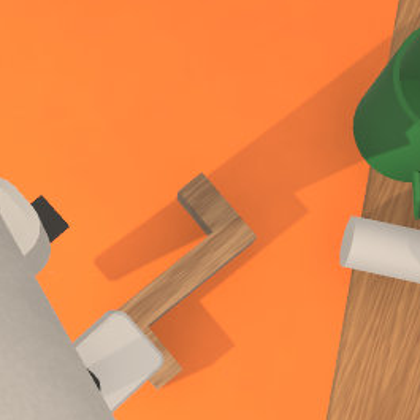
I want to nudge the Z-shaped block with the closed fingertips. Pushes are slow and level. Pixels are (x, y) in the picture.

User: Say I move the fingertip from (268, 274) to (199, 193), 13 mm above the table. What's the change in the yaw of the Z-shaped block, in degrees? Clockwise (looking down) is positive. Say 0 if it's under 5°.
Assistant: -37
